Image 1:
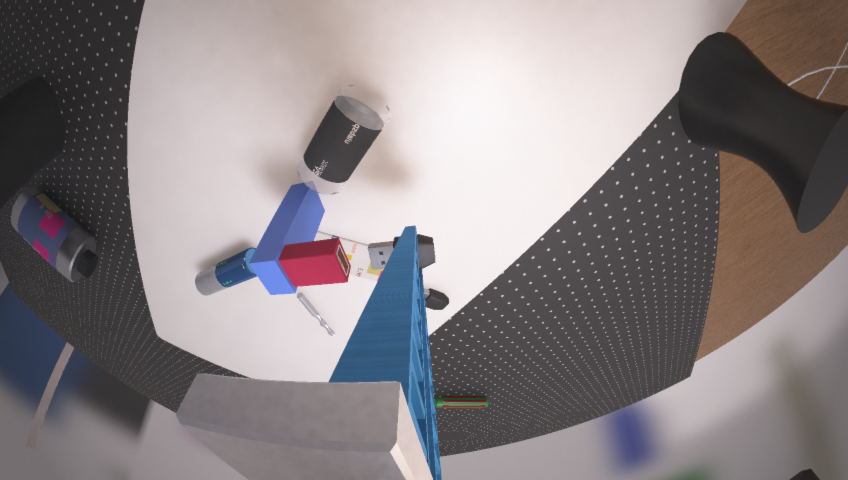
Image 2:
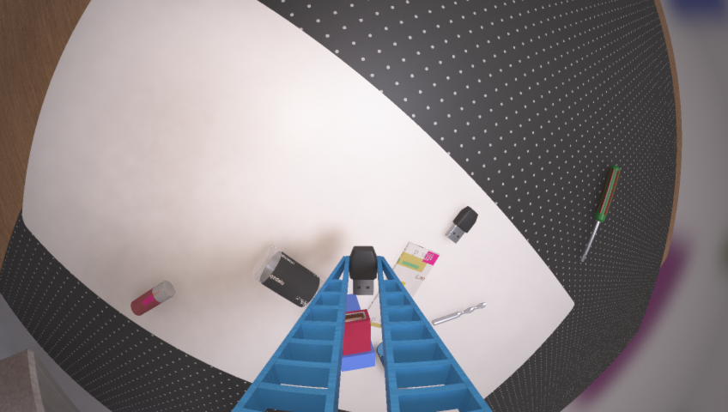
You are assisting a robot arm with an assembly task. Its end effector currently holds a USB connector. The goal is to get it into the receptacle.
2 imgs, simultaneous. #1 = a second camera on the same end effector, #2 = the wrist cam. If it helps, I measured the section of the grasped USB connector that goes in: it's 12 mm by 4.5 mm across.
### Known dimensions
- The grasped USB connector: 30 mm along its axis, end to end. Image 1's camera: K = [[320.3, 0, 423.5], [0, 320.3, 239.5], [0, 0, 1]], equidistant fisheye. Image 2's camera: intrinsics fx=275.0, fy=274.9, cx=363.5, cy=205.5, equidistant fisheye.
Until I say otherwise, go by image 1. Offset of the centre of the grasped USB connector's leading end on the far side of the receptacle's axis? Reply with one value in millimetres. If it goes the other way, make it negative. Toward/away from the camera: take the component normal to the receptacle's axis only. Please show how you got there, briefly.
Image 1: tip at x=370, y=256, receptacle at x=342, y=260
Image 2: tip at x=363, y=293, receptacle at x=353, y=316
Let g be the gap along the axis, d the offset away from image 1's camera, and s the offset downward in image 1
s ≈ -0.3 mm
In image 1 it looks 13.2 mm out along the axis: 0.94 g + 0.35 d = 13.2
In image 2 it looks 6.7 mm across the axis (right is positive): 0.58 d + 0.82 s = 6.7
Solving: g = 9.6 mm, d = 12.0 mm
=> 12.0
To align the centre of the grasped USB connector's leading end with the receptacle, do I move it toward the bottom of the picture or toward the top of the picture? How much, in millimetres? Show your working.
Tip at x=370, y=256, receptacle at x=342, y=260
Gap along the axis ≈ 9.5 mm
Pushed straight in, it lands at x=351, y=258
Its miss has a component of 0.7 px toward the top of the picture
Scale that way ≈ 2.2 px/mm
Offset = 0.7 / 2.2 = 0.3 mm
=> Down, 0.3 mm
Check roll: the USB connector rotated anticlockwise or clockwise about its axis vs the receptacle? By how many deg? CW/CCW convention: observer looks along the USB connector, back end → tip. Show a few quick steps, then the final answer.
Across its tip, its midline runs from x=368, y=245 to x=373, y=267
Matched to the receptacle, that would run from x=367, y=247 to x=373, y=265
So it's rolled about 12° clockwise
=> Clockwise, 12°
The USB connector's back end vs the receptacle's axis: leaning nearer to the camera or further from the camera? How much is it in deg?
Further, 2°
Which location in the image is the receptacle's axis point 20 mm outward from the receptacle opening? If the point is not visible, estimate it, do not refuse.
x=387, y=255
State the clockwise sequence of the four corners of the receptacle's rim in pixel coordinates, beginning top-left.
x=339, y=246, x=348, y=266, x=346, y=274, x=337, y=254
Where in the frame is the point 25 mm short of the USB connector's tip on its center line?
x=424, y=251
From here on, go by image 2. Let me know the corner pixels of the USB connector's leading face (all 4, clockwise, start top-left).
x=353, y=290, x=373, y=290, x=373, y=295, x=353, y=295
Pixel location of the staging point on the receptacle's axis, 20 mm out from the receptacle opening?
x=351, y=289
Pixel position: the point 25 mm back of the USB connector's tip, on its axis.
x=363, y=256
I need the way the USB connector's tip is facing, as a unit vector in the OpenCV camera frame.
[0.00, 0.95, 0.30]
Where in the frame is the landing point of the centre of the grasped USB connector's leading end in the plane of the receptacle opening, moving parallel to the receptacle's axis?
x=363, y=305
